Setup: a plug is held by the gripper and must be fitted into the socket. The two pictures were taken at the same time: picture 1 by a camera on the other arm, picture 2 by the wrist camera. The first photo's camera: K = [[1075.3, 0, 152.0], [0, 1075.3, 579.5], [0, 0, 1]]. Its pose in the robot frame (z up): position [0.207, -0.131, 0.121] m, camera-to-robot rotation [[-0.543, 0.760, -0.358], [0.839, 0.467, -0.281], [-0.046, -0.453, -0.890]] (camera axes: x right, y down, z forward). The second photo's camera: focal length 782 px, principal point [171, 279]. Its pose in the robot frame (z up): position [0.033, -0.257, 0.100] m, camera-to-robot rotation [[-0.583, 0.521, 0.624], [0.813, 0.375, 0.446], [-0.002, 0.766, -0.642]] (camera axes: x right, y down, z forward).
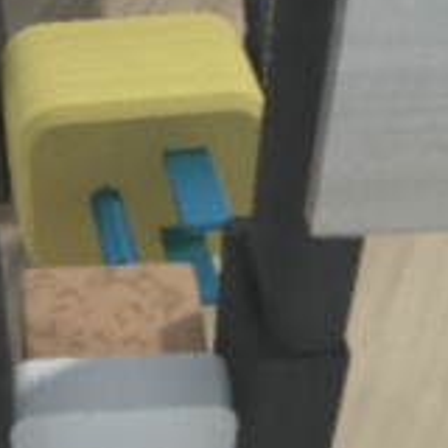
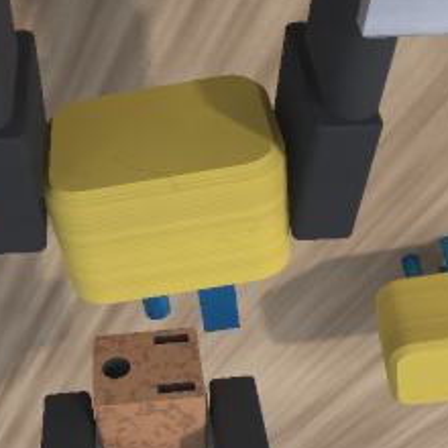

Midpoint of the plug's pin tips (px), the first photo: [168, 272]
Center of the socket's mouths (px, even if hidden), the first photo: [108, 327]
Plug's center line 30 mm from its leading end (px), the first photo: [129, 136]
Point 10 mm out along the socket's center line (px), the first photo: [102, 276]
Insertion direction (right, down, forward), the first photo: [0.10, 0.80, -0.59]
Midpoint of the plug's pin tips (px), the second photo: [190, 307]
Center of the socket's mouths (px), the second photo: [147, 365]
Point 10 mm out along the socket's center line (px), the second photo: [142, 327]
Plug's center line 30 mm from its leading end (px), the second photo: [165, 176]
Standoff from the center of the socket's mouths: 12.5 mm
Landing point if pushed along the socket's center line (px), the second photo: [192, 354]
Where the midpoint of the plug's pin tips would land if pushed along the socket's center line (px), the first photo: [178, 334]
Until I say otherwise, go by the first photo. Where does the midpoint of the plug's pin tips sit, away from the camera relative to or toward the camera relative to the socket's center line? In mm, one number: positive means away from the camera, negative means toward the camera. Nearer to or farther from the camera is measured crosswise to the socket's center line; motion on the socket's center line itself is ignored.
2.8
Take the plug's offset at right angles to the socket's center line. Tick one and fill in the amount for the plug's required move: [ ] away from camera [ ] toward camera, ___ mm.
Toward camera, 2.8 mm
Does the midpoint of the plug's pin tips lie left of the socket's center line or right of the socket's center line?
Right
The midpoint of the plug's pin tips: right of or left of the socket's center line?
Right
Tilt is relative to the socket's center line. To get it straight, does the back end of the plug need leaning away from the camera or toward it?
Away from the camera
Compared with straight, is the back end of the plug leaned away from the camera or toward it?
Toward the camera
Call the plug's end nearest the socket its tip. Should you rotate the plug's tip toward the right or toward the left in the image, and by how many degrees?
Toward the left, 4.8°
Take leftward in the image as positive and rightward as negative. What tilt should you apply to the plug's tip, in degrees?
4.8°
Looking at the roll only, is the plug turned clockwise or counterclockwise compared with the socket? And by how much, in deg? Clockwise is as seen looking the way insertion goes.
0.0 deg
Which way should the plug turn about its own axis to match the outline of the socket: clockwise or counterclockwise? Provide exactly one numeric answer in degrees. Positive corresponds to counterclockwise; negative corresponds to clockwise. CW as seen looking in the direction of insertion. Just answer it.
0.0
